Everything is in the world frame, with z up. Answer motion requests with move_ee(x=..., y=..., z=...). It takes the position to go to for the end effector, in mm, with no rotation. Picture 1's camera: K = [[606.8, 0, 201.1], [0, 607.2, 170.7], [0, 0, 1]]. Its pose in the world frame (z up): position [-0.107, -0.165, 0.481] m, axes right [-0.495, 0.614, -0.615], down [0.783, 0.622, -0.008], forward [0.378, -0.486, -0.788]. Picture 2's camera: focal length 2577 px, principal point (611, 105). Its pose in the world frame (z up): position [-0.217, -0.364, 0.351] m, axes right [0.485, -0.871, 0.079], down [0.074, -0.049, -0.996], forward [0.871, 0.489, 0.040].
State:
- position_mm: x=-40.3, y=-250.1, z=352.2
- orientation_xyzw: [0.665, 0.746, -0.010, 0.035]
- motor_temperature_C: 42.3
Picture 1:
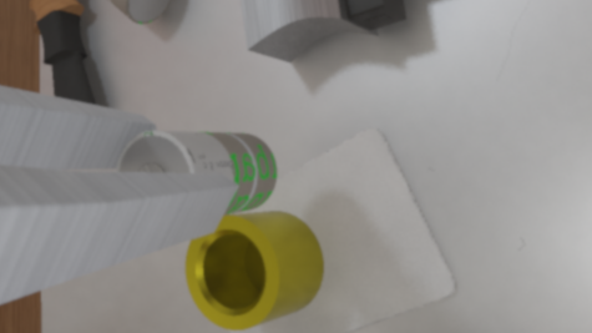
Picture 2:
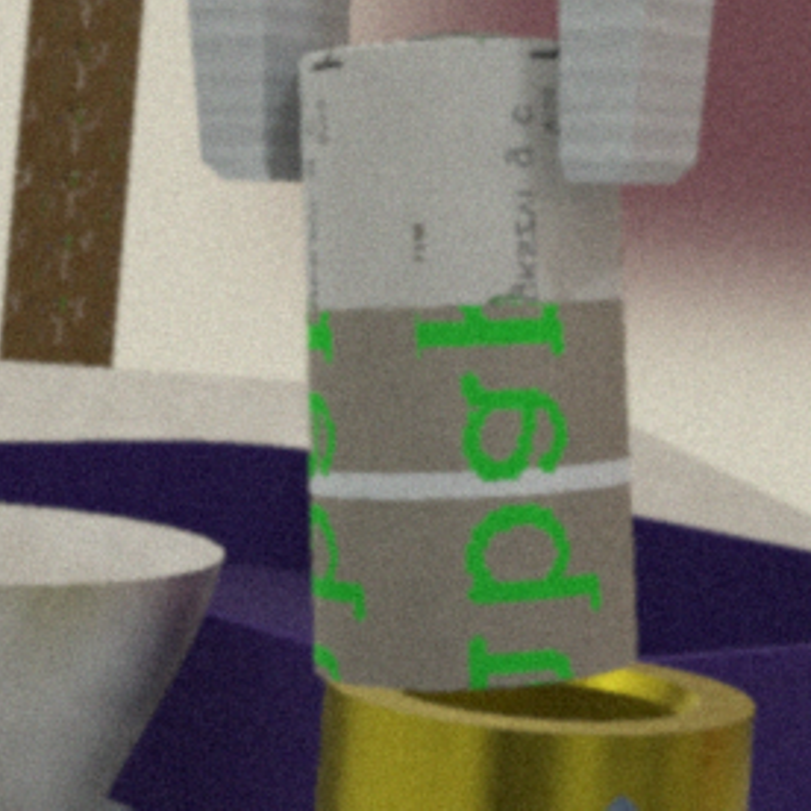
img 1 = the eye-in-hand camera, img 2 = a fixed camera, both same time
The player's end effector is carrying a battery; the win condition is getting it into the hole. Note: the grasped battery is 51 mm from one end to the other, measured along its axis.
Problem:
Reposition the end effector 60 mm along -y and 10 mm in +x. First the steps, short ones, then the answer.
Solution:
Now at x=-40.3, y=-250.1, z=352.2
Move by x=10.0, y=-60.0, z=0.0
x: -40.3 + 10.0 = -30.3
y: -250.1 - 60.0 = -310.1
z: 352.2 + 0.0 = 352.2
Answer: move_ee(x=-30.3, y=-310.1, z=352.2)
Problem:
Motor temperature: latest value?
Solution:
42.3 C
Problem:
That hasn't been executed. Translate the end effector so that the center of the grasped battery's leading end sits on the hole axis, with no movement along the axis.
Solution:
move_ee(x=-5.8, y=-236.4, z=352.2)
